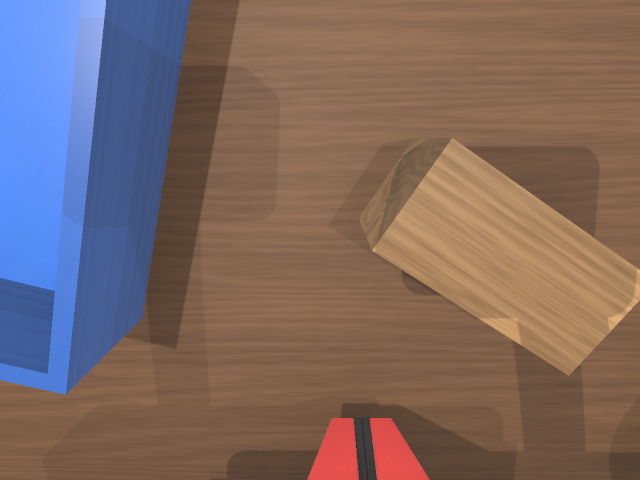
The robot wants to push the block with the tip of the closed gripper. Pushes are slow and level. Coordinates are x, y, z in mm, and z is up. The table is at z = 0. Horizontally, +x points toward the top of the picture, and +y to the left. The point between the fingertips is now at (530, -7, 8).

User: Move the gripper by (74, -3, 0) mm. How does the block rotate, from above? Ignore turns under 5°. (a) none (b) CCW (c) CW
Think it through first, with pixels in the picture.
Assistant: The push goes from (360, 436) to (379, 181).
In the picture, it goes mostly up.
The center of mass is at (483, 244). Projected to the push's height, it's at (472, 236).
The push's line passes left of the center of mass.
Pushing up, left of the center of mass, turns it clockwise.
Answer: c

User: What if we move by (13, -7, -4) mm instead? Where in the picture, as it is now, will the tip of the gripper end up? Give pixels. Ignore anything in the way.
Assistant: (385, 388)
